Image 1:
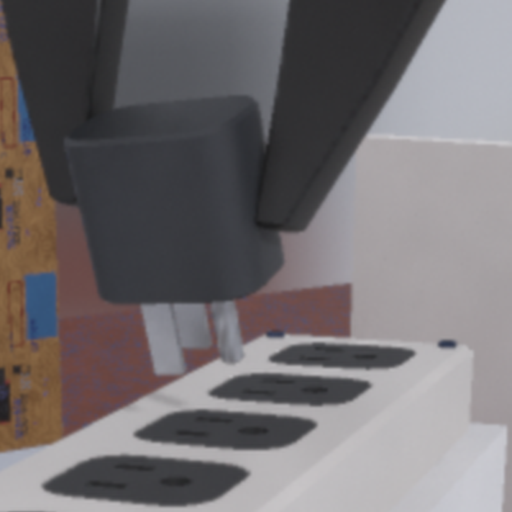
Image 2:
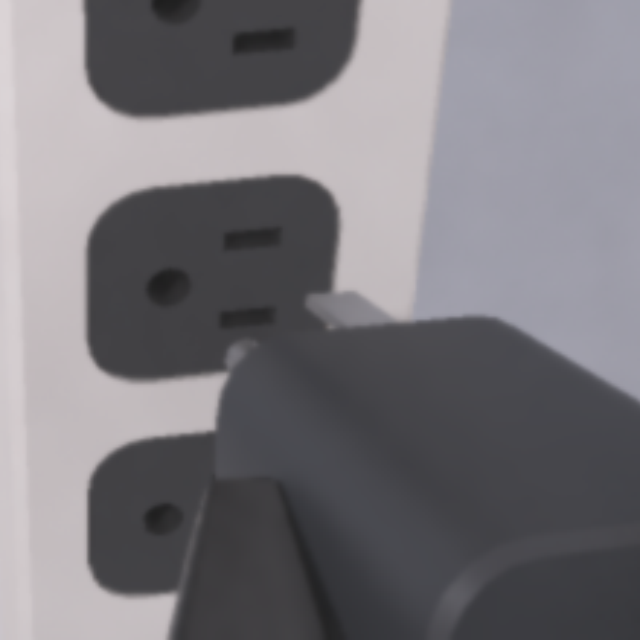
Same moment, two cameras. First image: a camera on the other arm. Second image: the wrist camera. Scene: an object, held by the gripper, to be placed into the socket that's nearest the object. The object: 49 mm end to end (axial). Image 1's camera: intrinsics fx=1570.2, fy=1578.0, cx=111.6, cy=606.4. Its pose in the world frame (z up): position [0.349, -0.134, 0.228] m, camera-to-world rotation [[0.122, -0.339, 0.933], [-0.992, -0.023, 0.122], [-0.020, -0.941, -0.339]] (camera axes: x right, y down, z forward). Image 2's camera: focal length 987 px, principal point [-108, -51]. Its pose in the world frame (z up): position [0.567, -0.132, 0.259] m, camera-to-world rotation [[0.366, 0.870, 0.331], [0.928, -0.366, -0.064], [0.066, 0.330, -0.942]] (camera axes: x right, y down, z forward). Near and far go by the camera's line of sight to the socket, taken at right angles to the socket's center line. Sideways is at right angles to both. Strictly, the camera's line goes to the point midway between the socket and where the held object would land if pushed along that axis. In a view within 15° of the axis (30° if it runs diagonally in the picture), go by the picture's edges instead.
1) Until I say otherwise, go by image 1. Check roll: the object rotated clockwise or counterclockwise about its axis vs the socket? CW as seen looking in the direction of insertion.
Clockwise

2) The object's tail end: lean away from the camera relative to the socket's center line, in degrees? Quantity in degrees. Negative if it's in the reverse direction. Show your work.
If it were straight, the object would be seen about 79° from end-on
It's seen about 68° from end-on
Its tail end leans 79 - 68 = 11° towards the camera, so its leading end points away from the camera
=> -11

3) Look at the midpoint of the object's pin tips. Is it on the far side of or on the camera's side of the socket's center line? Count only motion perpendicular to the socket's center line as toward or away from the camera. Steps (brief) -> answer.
Image 1: leading end at [206, 360], socket at [226, 428]
Image 2: leading end at [288, 352], socket at [212, 283]
Let g be the gap along the axis, d the offset away from image 1's camera, and s the offset to the right in image 1
s ≈ -3.9 mm
In image 1 it looks 13.7 mm out along the axis: 0.97 g + 0.23 d = 13.7
In image 2 it looks 10.5 mm out along the axis: 0.68 g + 0.73 d - 0.07 s = 10.5
Solving: g = 13.9 mm, d = 1.1 mm
=> Far side

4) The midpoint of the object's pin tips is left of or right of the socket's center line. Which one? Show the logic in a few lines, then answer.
Leading end at [206, 360], socket at [226, 428]
Gap along the axis ≈ 13.8 mm
Pushed straight in, it lands at [206, 427]
Its miss has a component of 19.2 px left
Scale that way ≈ 4.88 px/mm
Offset = 19.2 / 4.88 = 3.9 mm
=> Left

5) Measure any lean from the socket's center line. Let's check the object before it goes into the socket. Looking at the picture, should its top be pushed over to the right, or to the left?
Right

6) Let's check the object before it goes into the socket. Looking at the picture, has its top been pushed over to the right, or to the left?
Left

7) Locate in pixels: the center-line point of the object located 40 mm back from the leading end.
[169, 166]

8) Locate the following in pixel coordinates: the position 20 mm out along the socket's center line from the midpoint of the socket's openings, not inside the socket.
[226, 330]

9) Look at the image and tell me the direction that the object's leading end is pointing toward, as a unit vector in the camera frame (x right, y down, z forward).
[0.21, 0.84, 0.50]

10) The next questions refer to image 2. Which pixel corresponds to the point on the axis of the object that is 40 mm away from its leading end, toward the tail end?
[557, 593]

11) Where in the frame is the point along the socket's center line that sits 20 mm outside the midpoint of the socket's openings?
[277, 396]

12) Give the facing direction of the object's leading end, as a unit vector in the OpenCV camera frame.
[-0.14, -0.08, 0.99]

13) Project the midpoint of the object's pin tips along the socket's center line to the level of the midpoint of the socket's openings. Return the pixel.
[242, 278]

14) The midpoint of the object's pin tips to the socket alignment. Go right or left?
Left

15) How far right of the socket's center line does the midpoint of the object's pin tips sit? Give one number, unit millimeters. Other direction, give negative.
3.8

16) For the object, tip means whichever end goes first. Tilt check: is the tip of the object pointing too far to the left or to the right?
left
